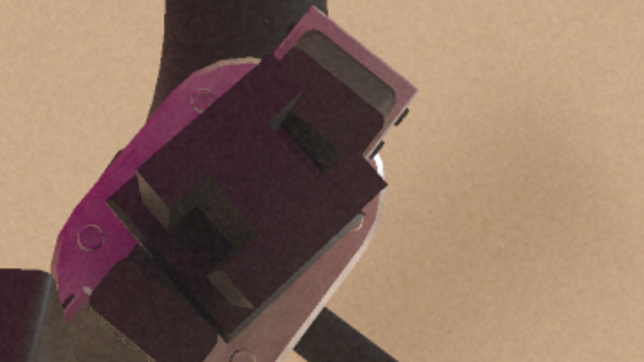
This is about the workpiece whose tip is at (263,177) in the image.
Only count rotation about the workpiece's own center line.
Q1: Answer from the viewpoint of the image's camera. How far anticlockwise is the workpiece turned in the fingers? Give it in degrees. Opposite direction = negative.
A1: -10

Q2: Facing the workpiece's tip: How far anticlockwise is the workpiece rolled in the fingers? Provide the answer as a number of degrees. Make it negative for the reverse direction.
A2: -10

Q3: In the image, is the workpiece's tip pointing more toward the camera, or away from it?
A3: toward
